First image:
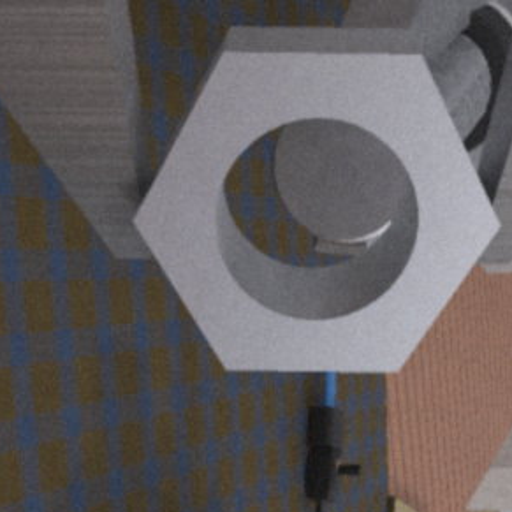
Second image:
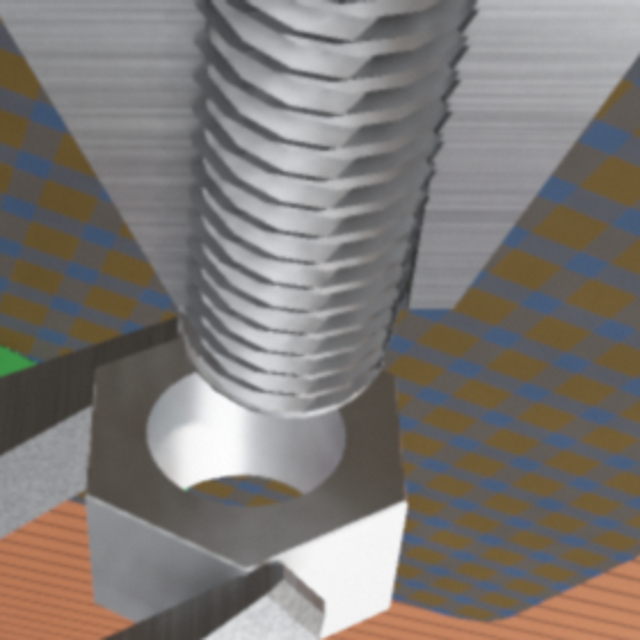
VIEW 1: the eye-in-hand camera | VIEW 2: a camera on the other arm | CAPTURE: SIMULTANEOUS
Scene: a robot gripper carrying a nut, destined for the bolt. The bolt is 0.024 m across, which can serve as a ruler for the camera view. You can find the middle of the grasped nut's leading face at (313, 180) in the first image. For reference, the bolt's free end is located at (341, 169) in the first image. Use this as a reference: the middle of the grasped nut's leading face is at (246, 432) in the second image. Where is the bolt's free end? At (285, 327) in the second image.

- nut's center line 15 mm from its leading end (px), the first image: (315, 211)
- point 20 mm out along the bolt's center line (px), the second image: (272, 417)
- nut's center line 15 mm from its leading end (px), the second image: (243, 513)
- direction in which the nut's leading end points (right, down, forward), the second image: [0.04, -0.58, -0.81]
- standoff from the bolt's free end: 21.7 mm
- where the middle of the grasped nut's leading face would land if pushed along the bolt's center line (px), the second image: (257, 336)
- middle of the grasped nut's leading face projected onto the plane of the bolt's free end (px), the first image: (350, 148)
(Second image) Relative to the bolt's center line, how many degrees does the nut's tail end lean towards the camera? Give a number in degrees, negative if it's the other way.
16
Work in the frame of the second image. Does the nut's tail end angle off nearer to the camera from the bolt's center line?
yes
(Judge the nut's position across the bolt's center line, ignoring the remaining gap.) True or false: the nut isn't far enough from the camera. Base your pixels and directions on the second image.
True
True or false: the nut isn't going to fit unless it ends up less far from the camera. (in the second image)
False
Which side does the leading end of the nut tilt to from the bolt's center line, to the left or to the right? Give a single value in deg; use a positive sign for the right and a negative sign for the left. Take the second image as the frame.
-3
